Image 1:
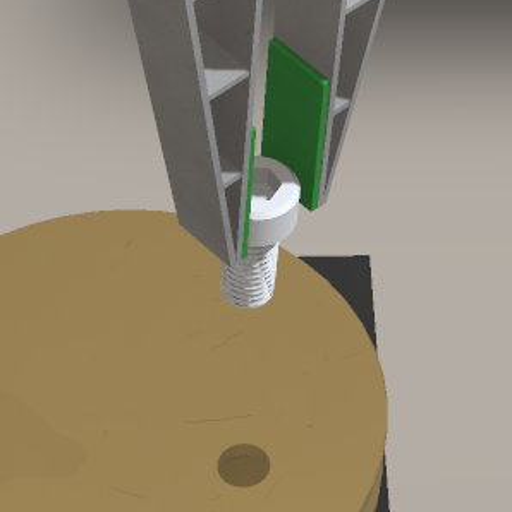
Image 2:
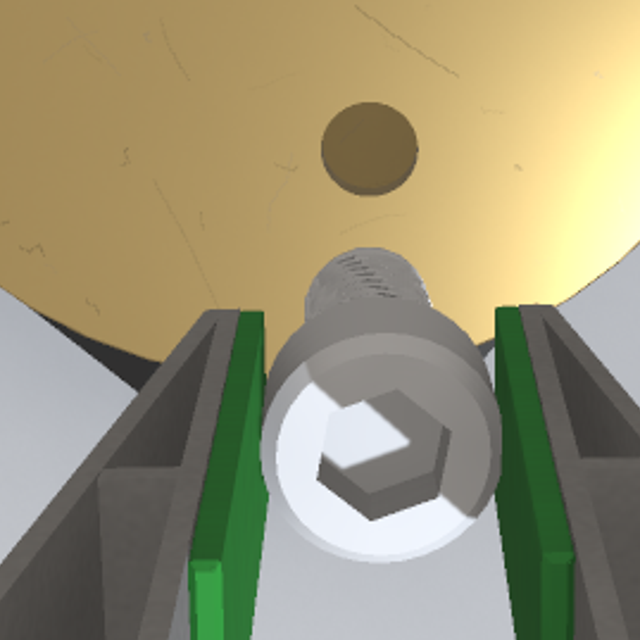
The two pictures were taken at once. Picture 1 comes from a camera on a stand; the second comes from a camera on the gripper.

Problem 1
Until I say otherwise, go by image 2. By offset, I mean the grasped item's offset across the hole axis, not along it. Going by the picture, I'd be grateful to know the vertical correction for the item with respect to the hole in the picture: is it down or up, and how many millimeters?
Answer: Down, 1 mm

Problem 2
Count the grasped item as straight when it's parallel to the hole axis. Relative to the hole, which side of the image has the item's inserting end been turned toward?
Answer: Left

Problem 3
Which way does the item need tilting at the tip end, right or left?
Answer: Right
